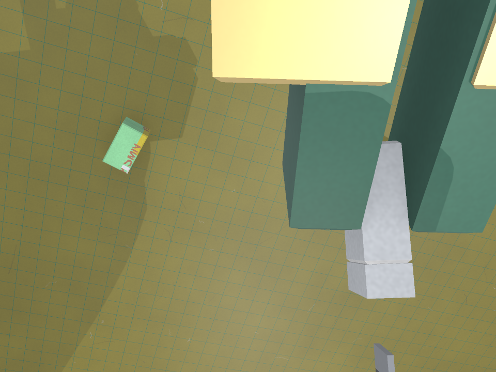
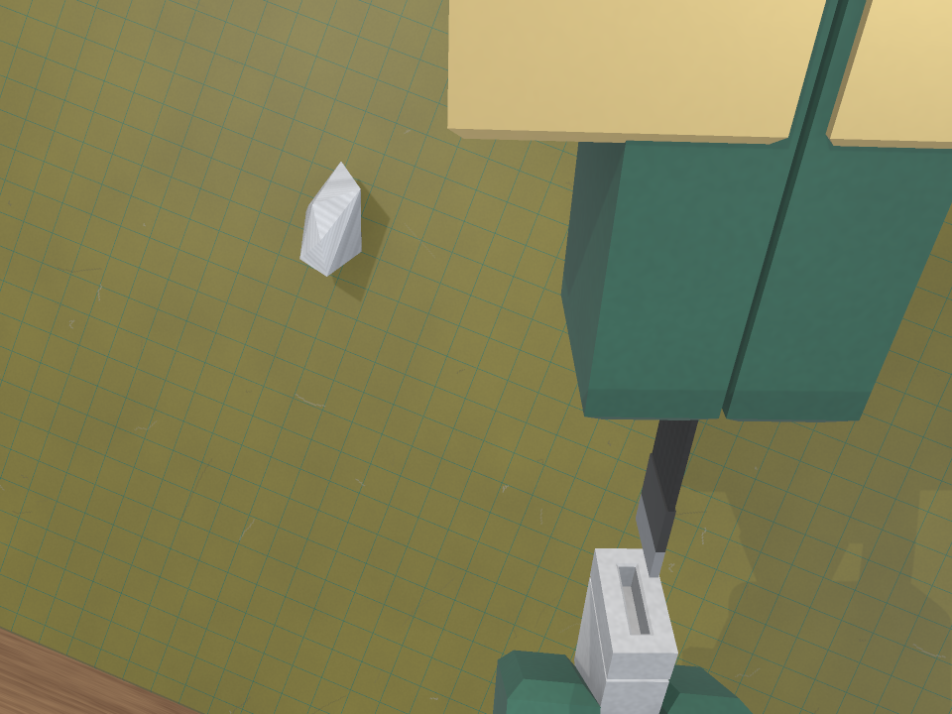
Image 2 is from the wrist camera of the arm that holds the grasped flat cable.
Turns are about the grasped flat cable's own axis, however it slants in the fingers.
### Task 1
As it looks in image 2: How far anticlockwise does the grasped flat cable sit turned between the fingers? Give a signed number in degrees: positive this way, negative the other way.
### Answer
0
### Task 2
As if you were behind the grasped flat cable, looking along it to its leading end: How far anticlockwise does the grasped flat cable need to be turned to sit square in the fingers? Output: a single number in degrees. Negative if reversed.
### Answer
0
